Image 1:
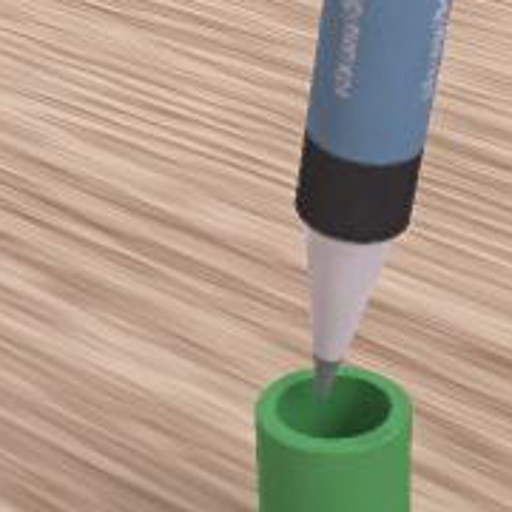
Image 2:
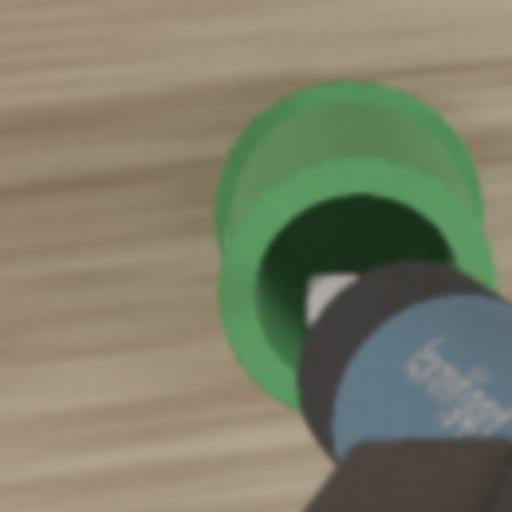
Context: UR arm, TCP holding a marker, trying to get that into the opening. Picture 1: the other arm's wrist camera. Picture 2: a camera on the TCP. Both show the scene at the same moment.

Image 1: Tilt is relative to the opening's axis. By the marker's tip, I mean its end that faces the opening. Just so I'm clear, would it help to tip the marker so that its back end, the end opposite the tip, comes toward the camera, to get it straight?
No
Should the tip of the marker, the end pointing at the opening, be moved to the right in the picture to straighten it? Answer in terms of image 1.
Yes
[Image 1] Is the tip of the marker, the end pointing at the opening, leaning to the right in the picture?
No
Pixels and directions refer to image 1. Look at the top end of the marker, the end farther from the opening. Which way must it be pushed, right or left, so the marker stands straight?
Left
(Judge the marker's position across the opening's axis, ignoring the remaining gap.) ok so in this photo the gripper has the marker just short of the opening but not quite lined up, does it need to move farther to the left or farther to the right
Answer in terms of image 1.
farther to the right
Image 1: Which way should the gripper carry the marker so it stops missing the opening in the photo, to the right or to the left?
It should carry it to the right.
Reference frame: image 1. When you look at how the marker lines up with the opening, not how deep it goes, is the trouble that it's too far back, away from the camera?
Yes
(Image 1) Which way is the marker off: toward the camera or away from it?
Away from the camera, 3 mm.
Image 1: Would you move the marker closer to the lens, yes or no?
Yes
